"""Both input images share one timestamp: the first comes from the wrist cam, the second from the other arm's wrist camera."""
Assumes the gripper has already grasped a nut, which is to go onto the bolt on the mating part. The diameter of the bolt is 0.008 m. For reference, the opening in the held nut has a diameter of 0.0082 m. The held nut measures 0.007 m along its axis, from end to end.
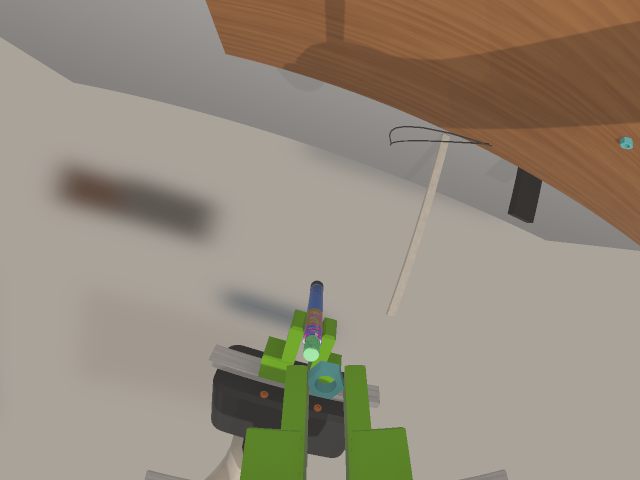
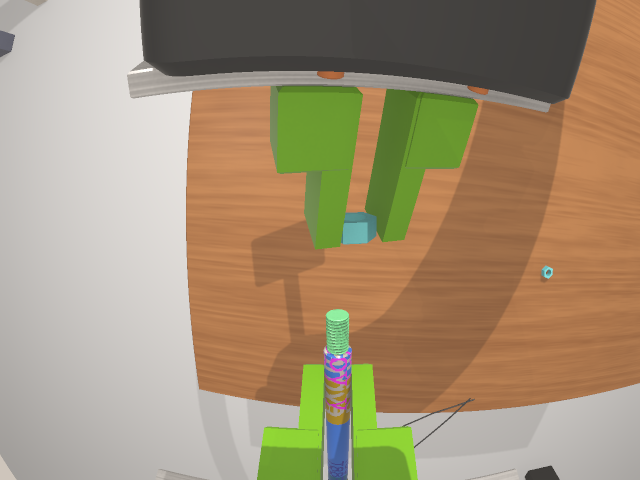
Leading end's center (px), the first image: (326, 375)
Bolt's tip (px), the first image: (311, 354)
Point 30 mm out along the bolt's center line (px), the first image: (308, 390)
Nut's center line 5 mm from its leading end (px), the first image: (325, 382)
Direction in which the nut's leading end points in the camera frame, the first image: [0.03, -0.14, 0.99]
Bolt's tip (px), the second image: (337, 314)
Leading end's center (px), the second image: (354, 237)
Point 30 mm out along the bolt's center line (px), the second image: (336, 227)
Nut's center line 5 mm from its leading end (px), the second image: (353, 222)
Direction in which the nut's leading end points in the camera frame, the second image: [0.05, 0.95, 0.30]
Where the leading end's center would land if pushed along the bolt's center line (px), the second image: (353, 305)
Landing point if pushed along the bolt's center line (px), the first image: (325, 347)
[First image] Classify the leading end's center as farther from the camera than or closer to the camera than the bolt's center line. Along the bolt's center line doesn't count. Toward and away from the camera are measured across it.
Closer
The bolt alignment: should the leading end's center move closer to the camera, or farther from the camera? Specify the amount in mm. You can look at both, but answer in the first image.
4 mm farther
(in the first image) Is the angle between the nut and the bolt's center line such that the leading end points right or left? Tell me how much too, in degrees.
2° right
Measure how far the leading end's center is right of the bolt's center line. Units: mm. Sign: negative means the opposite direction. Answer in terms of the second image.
+5
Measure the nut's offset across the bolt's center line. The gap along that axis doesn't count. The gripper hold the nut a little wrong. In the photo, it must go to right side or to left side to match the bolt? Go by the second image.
Left side
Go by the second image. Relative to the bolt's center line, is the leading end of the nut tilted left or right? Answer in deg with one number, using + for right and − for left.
+1
